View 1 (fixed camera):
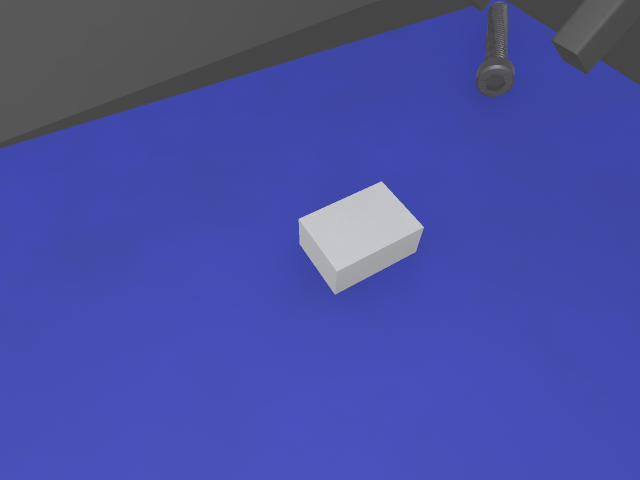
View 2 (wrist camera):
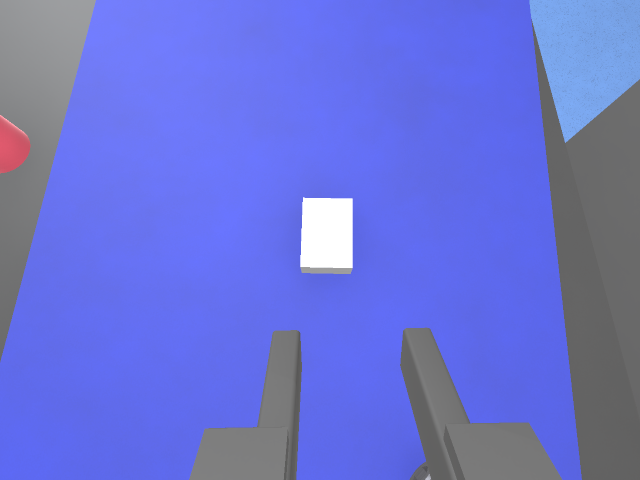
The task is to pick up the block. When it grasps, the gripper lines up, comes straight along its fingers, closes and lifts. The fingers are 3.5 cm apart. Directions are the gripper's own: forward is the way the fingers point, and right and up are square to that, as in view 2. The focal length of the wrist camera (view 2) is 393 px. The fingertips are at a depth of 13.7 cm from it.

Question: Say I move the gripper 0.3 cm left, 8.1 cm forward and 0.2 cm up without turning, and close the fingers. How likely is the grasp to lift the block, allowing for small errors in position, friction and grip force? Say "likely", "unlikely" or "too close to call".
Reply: too close to call
